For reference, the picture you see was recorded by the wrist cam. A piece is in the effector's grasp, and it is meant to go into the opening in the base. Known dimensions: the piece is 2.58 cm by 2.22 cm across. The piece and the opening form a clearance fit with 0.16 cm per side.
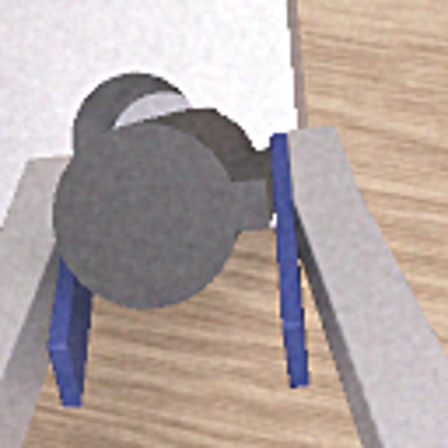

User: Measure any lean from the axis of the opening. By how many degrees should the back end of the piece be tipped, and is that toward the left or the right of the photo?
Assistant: 3.2°, toward the left.
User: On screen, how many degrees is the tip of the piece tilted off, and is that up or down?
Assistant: 6.6°, up
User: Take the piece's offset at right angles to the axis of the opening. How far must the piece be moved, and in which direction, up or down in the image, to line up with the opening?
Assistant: 8.1 mm up
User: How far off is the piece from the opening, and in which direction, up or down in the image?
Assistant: 8.1 mm down
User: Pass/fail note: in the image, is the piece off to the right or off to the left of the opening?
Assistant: Off to the right
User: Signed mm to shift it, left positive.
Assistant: 15.4 mm
